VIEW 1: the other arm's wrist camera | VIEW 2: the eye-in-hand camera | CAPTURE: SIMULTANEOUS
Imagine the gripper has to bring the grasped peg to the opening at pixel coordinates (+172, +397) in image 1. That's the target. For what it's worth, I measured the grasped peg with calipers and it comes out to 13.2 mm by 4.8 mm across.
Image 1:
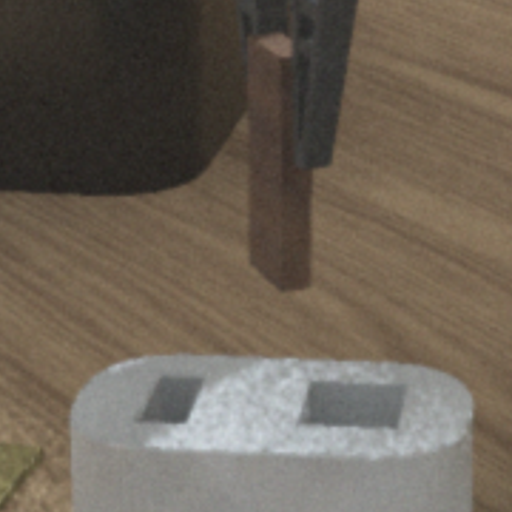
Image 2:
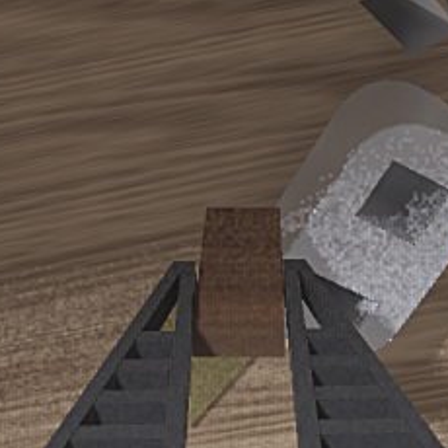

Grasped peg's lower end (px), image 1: (279, 275)
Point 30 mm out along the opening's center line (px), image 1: (168, 188)
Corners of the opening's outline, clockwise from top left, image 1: (160, 372), (205, 374), (184, 422), (137, 420)
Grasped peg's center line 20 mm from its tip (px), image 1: (279, 145)
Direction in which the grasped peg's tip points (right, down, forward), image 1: [-0.02, 0.98, 0.22]
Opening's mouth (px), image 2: (336, 300)
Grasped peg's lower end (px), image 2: (243, 219)
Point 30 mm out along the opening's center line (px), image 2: (355, 410)
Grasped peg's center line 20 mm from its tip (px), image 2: (240, 282)
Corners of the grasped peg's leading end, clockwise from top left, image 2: (206, 207), (279, 207), (279, 230), (207, 230)
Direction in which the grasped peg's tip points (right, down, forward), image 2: [0.01, -0.32, 0.95]
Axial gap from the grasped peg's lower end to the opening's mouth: 7.0 mm
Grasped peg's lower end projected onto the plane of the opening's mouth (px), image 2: (243, 199)
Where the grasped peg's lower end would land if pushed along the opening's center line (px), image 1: (280, 319)
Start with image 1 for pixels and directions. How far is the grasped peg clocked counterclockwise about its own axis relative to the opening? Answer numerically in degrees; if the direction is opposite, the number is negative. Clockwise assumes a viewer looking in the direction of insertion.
30
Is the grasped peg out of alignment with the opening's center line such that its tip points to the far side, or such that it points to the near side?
Near side
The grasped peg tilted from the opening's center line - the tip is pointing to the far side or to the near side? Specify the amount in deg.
Near side, 2°
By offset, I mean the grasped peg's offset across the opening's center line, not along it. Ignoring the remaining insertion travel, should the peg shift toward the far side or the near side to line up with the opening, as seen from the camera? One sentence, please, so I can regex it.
It should shift toward the near side.
